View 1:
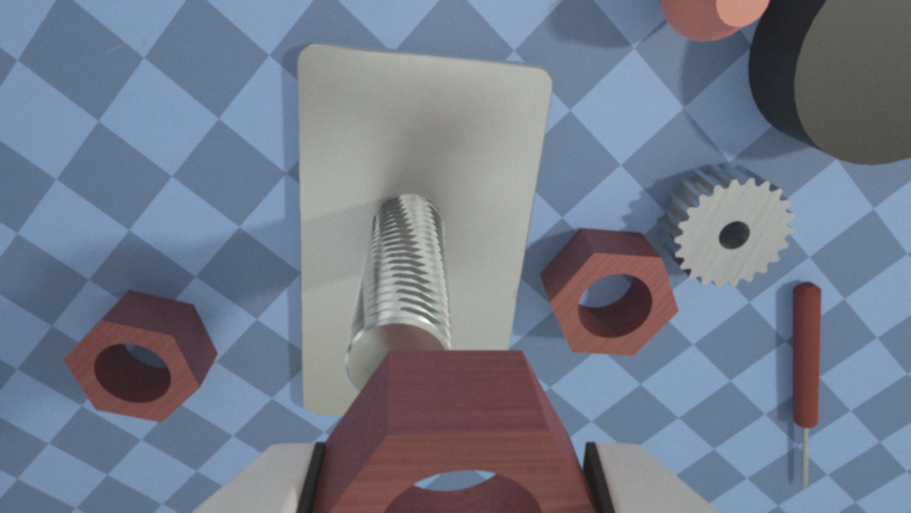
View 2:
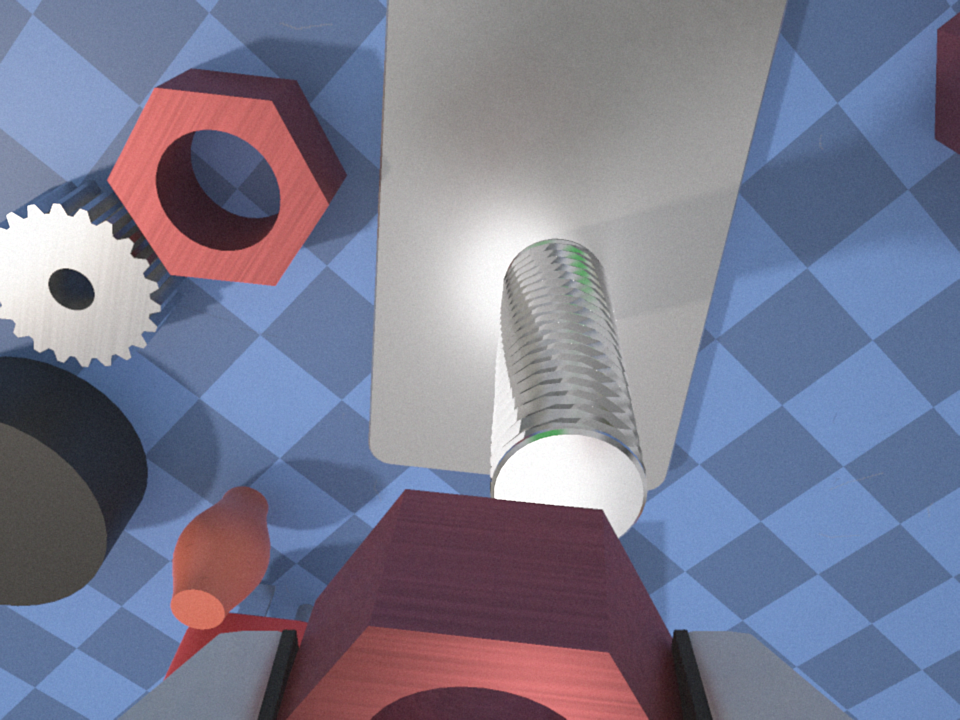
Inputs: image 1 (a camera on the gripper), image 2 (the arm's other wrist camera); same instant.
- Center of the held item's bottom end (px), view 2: [493, 617]

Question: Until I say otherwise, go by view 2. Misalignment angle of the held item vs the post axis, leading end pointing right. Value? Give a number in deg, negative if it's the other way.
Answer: 3
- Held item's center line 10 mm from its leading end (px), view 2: [484, 699]
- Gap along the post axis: 19 mm
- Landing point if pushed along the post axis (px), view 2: [498, 499]
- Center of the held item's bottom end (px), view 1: [450, 438]
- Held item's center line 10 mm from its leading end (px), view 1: [456, 490]
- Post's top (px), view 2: [568, 496]

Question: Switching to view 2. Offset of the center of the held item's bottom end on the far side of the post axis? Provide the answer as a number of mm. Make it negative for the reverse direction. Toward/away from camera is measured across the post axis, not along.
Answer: 0

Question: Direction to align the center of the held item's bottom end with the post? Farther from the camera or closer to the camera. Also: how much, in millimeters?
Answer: 0 mm

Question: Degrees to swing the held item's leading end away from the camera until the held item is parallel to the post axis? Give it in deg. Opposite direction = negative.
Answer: 1
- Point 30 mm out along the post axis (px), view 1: [389, 501]
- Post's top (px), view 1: [398, 365]

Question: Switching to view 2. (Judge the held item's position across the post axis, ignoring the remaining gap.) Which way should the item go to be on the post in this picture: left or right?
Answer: right

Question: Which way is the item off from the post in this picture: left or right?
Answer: left
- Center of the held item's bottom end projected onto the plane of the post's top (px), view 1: [446, 361]
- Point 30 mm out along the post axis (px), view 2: [582, 700]

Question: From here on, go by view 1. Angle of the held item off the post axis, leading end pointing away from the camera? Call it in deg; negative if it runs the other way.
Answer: 2
